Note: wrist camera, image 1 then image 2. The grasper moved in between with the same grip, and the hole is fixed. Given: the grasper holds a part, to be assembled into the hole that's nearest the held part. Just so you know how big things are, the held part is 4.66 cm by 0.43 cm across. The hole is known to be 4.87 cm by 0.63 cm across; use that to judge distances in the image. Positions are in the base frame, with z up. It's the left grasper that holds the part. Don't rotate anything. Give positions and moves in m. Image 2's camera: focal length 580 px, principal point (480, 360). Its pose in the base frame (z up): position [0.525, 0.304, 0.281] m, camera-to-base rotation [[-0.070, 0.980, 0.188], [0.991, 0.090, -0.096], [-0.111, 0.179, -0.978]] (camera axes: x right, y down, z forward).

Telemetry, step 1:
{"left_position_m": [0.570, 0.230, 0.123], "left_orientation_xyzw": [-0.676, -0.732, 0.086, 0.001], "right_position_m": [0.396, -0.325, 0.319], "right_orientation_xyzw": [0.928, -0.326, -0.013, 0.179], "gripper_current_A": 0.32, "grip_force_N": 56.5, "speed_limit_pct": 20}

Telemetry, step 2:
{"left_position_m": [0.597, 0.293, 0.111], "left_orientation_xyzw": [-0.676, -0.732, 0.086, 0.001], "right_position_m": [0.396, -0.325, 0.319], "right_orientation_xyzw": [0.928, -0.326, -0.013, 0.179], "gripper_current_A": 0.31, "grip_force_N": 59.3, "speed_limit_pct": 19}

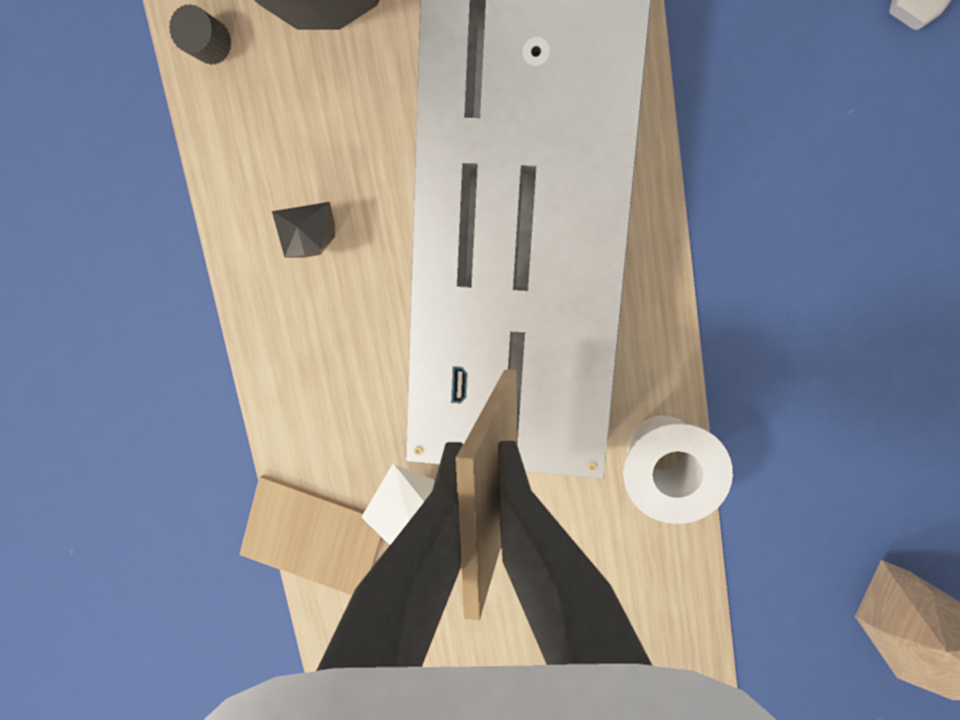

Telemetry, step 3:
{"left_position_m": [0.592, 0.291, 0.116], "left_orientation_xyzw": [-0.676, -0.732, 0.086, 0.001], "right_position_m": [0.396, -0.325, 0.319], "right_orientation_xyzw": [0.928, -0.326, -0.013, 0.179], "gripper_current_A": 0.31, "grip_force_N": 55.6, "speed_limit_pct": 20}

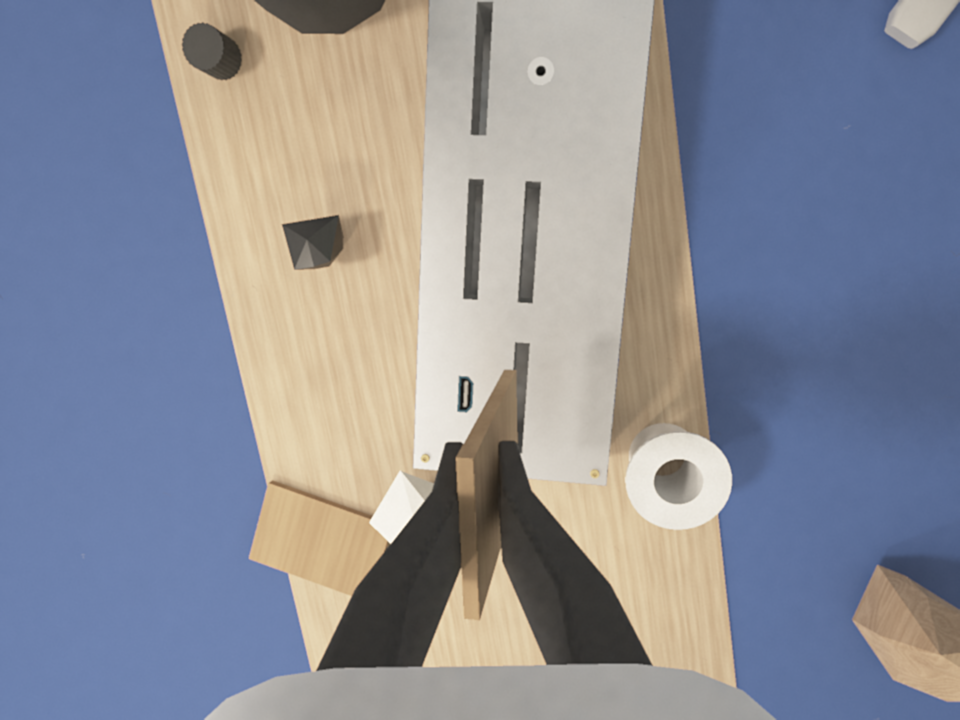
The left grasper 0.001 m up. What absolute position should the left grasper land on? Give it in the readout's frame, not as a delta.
[0.592, 0.291, 0.117]
